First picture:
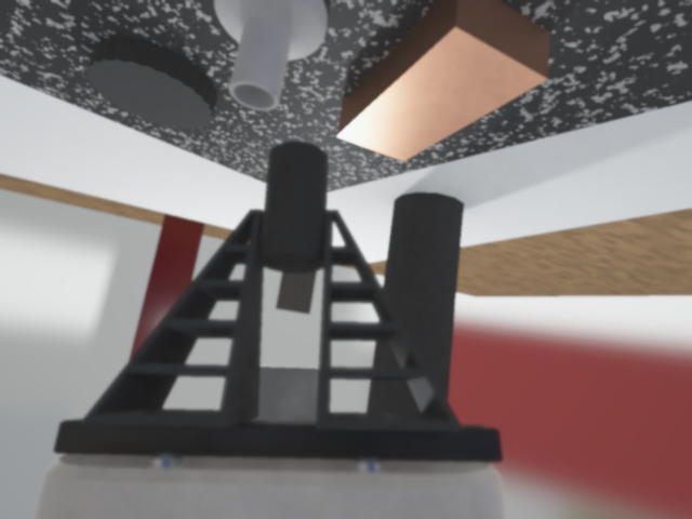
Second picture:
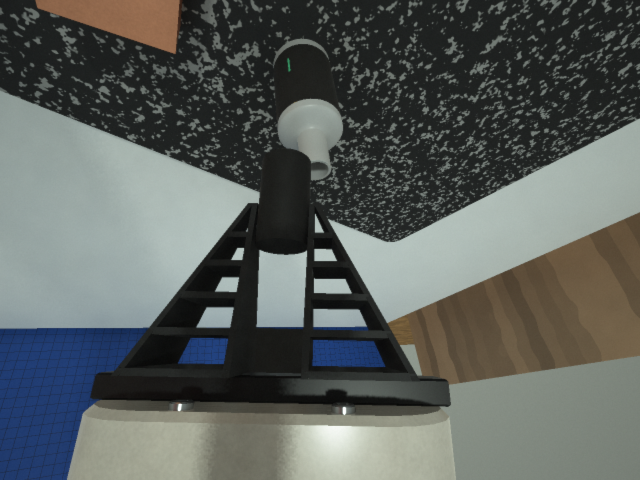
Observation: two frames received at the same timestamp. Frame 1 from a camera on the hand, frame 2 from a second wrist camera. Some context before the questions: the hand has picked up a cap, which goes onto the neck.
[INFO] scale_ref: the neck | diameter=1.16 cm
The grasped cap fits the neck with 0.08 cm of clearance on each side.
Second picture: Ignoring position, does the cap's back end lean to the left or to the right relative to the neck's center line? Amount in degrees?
Left, 8°
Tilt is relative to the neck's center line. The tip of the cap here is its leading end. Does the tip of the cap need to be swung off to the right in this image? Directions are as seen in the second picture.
No.
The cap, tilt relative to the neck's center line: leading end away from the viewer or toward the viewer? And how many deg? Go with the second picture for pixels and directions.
Toward, 9°
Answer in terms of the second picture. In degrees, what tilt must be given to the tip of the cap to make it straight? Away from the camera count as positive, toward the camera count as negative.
+9°
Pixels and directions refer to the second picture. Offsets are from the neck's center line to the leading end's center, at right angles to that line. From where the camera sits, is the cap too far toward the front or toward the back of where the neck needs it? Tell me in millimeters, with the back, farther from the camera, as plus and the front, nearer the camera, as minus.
-14 mm
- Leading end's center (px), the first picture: [298, 158]
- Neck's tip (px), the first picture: [254, 97]
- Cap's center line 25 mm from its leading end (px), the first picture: [293, 247]
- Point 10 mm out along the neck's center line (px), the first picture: [245, 136]
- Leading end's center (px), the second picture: [287, 162]
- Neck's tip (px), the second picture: [316, 170]
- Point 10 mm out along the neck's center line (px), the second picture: [319, 191]
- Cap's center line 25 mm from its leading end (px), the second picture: [282, 233]
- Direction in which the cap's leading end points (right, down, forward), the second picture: [0.02, -0.94, 0.34]
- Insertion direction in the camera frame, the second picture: [-0.12, -0.87, 0.47]
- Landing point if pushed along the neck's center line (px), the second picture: [285, 145]
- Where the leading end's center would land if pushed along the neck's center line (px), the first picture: [303, 133]
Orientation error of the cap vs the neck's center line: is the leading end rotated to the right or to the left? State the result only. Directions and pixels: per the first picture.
Left
